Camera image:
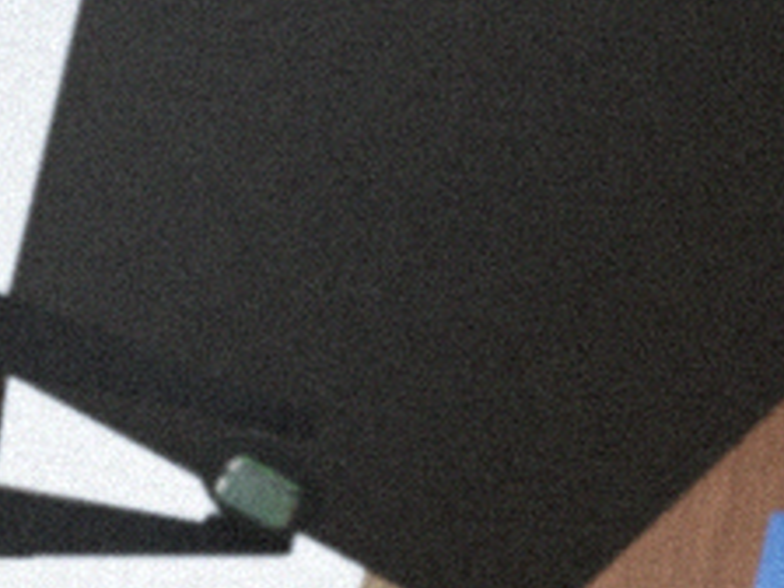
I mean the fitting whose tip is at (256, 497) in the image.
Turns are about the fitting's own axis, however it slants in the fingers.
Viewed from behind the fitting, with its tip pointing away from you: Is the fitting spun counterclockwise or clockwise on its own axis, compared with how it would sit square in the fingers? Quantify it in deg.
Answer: Counterclockwise, 18.6 degrees
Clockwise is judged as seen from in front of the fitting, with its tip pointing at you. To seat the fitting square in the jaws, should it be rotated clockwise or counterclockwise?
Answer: Counterclockwise
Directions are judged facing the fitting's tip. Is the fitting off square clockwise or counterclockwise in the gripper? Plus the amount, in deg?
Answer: Clockwise, 18.6 degrees
